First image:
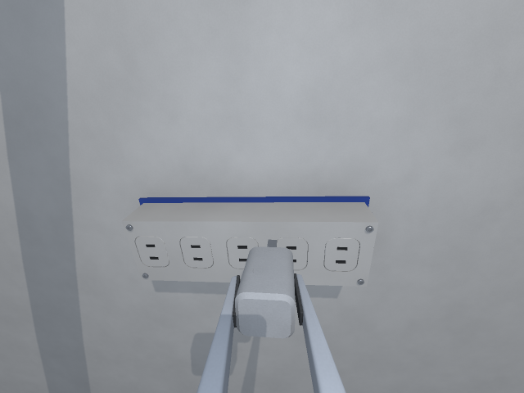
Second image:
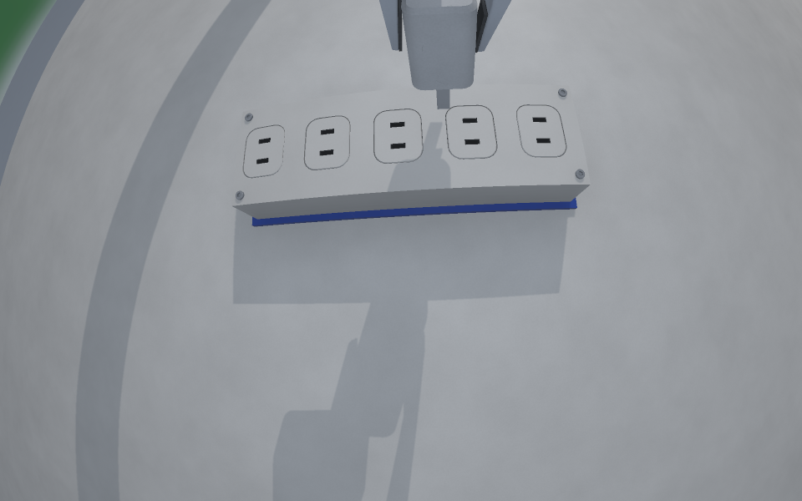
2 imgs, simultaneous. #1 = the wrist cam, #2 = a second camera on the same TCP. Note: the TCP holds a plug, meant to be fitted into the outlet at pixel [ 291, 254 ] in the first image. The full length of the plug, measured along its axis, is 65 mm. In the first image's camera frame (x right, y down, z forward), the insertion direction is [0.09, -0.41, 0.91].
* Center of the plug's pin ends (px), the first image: [272, 248]
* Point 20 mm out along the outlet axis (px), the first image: [292, 272]
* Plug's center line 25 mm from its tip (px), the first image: [270, 268]
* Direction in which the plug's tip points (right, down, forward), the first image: [0.10, -0.28, 0.96]
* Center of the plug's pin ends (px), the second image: [442, 98]
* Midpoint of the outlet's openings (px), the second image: [471, 131]
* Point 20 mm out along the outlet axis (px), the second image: [474, 111]
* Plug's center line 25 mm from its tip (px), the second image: [441, 64]
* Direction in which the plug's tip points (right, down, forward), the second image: [0.12, 0.29, 0.95]
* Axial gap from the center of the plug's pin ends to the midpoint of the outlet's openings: 10.8 mm
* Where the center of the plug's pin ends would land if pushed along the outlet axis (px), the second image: [442, 109]
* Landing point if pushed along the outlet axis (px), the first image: [273, 239]

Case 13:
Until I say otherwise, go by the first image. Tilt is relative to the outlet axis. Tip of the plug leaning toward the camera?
No

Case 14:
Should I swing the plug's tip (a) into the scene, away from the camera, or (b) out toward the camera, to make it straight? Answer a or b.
b

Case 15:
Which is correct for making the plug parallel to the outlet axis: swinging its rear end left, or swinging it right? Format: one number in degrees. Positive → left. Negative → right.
-1

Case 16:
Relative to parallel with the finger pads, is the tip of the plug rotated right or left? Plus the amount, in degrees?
6° right

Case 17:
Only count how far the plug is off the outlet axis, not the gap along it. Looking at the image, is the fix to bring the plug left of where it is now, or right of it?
The fix is to bring it right.

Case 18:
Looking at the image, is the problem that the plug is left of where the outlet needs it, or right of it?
It's left of it.

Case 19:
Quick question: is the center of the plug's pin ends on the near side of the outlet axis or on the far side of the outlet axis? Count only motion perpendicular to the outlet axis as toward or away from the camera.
Near side

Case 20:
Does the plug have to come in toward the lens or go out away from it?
out

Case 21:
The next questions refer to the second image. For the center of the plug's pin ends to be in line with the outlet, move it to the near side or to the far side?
Near side

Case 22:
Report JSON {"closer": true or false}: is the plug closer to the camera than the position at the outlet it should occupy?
{"closer": false}
